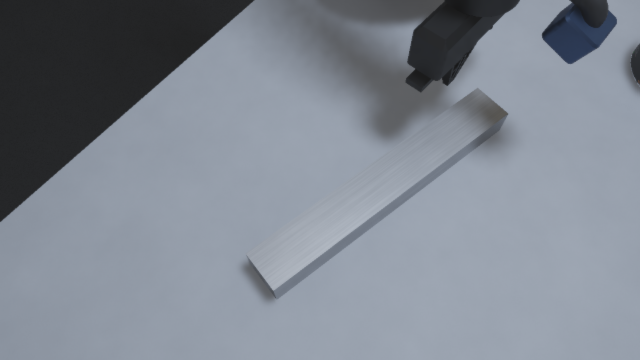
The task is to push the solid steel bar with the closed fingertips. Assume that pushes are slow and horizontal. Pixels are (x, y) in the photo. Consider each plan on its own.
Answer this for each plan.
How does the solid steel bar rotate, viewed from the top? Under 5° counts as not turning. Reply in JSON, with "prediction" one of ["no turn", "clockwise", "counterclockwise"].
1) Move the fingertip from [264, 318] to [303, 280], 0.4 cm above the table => {"prediction": "no turn"}
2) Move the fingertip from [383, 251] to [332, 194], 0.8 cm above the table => {"prediction": "clockwise"}
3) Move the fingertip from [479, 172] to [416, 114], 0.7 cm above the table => {"prediction": "counterclockwise"}
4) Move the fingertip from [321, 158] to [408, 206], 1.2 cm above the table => {"prediction": "counterclockwise"}
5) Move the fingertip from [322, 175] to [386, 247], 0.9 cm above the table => {"prediction": "counterclockwise"}
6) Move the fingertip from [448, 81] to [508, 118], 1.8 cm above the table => {"prediction": "clockwise"}
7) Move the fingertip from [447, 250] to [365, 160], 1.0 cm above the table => {"prediction": "counterclockwise"}
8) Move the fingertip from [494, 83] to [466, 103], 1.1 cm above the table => {"prediction": "no turn"}
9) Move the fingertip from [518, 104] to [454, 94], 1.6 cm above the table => {"prediction": "counterclockwise"}
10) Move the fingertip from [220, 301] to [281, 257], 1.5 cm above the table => {"prediction": "no turn"}
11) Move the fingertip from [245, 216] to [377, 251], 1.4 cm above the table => {"prediction": "counterclockwise"}
